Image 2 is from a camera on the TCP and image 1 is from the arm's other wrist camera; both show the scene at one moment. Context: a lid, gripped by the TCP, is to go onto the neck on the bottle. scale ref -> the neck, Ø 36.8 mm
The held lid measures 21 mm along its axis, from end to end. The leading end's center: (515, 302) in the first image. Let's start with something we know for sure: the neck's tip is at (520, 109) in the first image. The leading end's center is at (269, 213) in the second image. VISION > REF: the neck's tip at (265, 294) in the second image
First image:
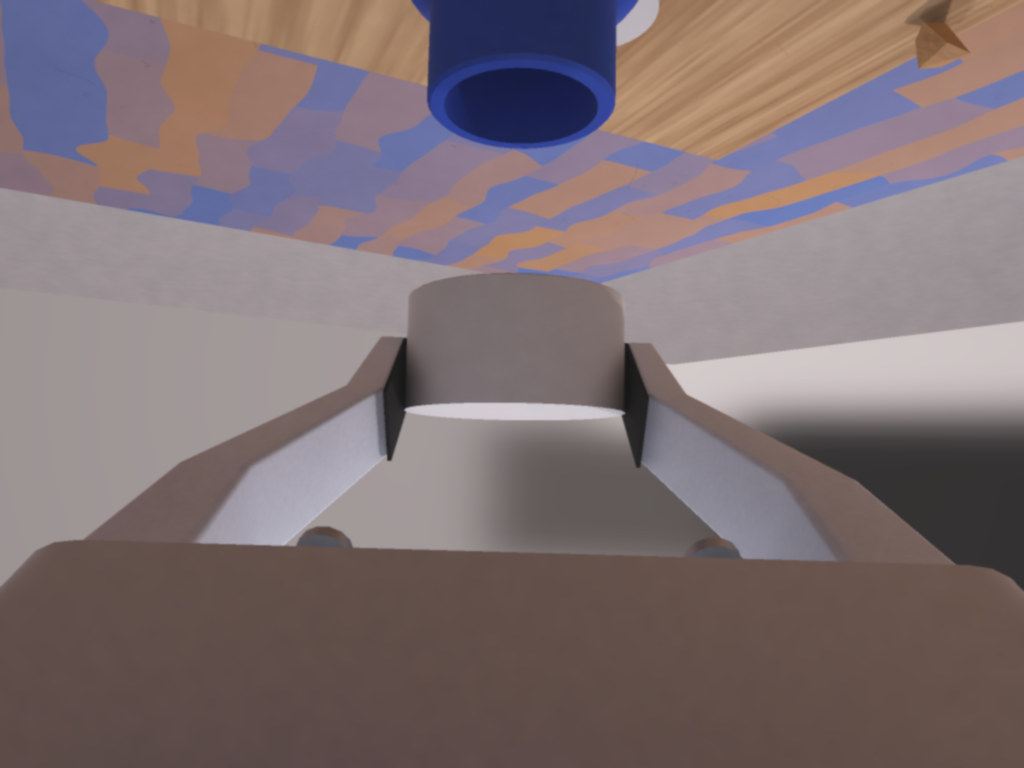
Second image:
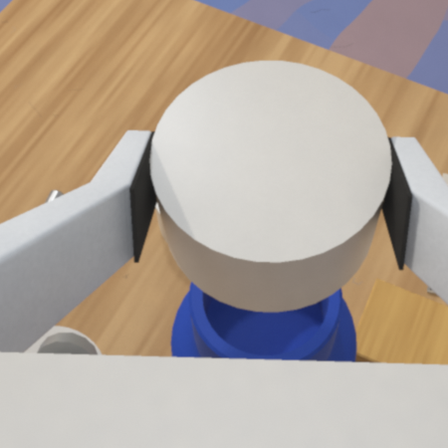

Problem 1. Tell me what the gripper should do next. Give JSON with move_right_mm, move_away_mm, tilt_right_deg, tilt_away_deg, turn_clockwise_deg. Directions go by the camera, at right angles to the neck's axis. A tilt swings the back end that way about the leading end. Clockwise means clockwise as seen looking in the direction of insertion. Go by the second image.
{"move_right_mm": 0.0, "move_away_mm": 0.2, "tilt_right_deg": 1, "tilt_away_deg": 1, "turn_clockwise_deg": 0}
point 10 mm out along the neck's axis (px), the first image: (519, 159)
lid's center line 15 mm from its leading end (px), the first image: (514, 379)
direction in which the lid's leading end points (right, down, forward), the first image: [0.02, -0.99, 0.12]
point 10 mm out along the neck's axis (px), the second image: (266, 276)
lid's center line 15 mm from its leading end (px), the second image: (270, 172)
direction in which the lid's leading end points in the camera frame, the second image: [0.01, 0.52, 0.85]
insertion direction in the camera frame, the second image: [0.00, 0.54, 0.84]
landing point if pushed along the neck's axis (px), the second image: (265, 294)
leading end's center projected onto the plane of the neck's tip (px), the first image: (520, 109)
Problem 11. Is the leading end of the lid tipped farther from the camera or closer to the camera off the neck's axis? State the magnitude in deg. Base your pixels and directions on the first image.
1° farther
